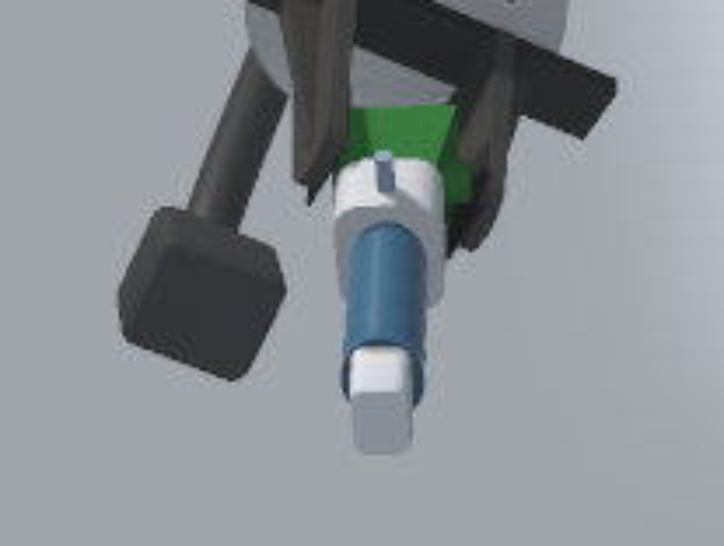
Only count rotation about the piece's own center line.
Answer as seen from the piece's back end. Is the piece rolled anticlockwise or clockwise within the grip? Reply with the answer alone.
Clockwise

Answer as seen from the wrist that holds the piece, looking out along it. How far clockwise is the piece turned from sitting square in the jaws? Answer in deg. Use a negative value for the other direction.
30
